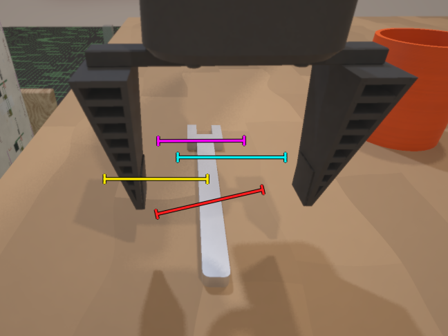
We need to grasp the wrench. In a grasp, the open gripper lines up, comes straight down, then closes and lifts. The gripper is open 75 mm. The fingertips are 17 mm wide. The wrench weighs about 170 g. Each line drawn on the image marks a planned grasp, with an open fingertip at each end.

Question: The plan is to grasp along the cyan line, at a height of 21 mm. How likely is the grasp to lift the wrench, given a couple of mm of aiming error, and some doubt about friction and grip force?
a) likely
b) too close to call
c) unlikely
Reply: c
